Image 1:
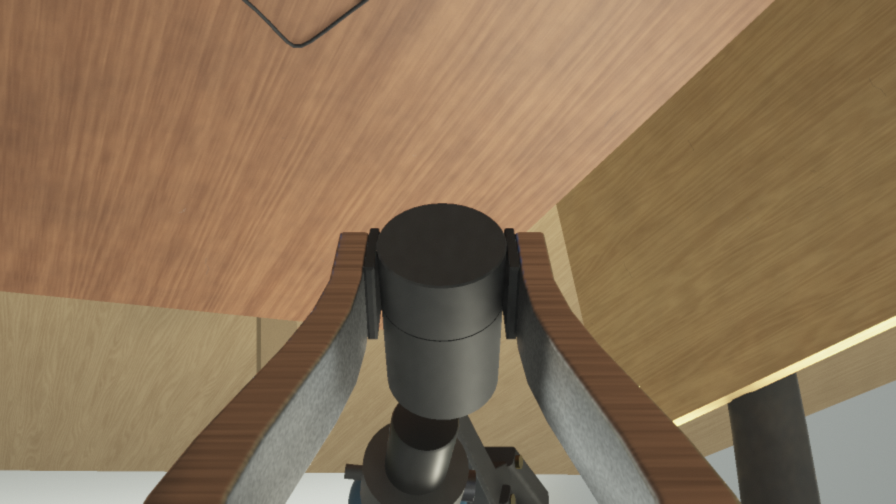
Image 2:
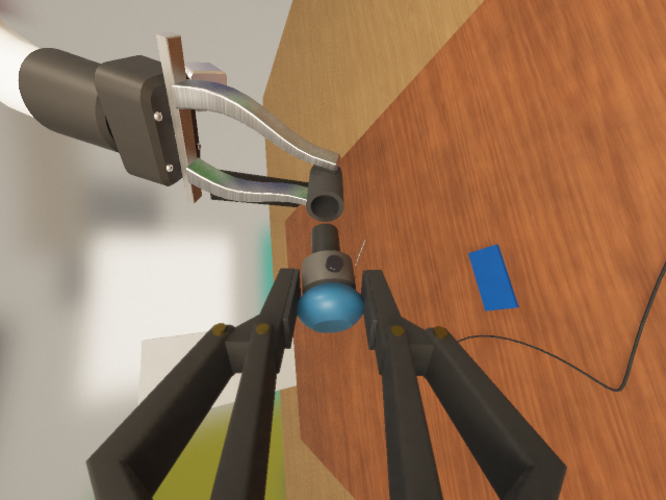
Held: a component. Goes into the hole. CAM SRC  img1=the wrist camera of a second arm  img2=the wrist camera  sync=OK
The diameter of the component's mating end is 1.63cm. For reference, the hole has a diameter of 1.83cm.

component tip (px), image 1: [425, 420]
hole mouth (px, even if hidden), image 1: [442, 373]
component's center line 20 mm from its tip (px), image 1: [417, 459]
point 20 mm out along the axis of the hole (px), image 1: [443, 428]
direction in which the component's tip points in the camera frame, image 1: [0.12, -0.66, -0.74]
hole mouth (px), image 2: [325, 207]
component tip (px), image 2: [324, 231]
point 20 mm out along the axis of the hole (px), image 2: [324, 228]
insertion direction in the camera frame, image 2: [0.00, -0.73, 0.69]
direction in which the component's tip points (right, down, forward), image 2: [-0.08, -0.82, 0.56]
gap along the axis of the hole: 18.4 mm
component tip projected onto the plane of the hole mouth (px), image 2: [325, 212]
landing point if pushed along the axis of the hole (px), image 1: [423, 370]

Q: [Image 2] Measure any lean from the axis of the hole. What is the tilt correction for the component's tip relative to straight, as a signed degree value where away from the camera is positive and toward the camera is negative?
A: +8.6°

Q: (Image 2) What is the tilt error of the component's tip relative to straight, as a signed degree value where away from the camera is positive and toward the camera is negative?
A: -8.6°

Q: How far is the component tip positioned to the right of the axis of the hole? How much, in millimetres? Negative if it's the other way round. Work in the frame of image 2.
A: 0.2

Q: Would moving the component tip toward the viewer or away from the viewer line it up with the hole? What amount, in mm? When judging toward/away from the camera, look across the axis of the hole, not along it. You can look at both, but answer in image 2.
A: 4.3 mm toward

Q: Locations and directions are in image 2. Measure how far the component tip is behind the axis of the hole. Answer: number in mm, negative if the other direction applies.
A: 4.3

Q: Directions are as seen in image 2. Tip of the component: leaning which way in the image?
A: Left

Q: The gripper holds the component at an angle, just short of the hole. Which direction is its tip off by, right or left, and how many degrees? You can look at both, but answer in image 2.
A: Left, 5.1 degrees

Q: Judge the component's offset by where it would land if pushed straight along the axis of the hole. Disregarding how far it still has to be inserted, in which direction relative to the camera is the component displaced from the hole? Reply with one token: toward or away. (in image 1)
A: away

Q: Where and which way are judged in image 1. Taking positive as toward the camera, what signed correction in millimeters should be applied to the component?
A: +1.1 mm

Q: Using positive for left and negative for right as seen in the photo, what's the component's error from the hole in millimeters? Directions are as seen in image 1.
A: +4.1 mm

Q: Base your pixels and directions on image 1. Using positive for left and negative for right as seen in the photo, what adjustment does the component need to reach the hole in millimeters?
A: -4.1 mm
